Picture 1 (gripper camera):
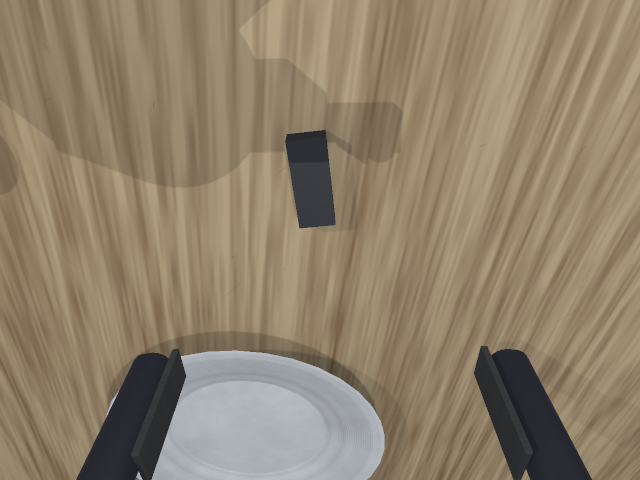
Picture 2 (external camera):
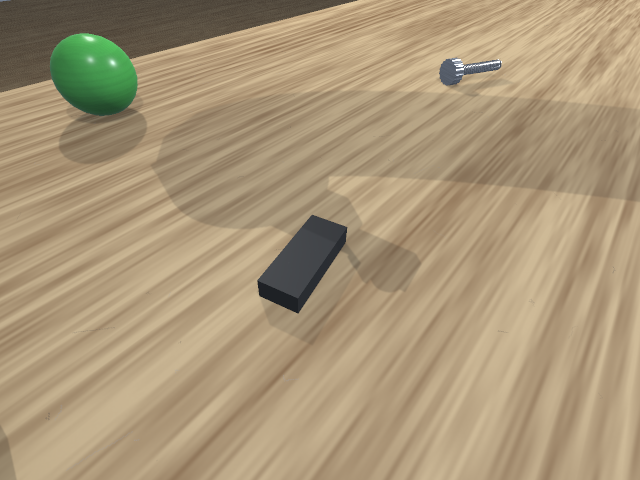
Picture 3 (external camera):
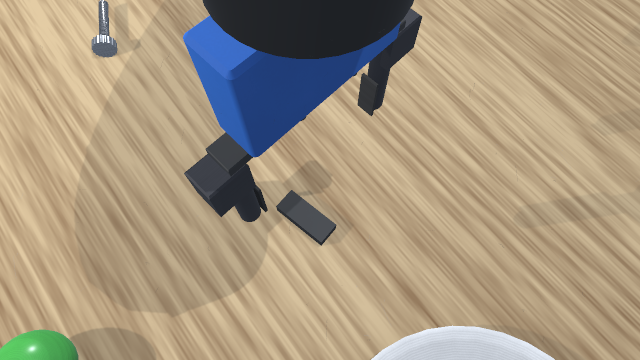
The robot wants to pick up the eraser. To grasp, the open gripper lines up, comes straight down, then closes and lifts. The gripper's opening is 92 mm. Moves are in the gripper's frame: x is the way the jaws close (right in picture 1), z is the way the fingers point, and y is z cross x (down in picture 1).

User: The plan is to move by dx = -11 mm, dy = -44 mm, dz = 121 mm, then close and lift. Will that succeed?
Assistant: No

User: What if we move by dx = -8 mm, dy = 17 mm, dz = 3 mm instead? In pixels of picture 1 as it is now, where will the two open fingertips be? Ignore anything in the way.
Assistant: (173, 388) and (442, 386)

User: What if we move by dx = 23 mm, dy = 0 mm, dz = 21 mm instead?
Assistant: (262, 316) and (523, 313)

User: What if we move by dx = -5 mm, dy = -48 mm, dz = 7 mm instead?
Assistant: (138, 219) and (482, 213)

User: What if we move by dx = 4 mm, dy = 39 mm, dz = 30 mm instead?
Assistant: (229, 370) and (447, 368)

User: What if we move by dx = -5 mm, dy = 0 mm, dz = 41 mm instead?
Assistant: (200, 281) and (432, 278)

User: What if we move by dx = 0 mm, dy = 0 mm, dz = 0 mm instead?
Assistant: (184, 362) and (478, 359)

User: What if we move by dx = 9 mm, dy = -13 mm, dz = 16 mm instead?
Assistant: (217, 296) and (497, 293)

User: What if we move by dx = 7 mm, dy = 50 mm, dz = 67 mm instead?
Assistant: (252, 326) and (432, 324)
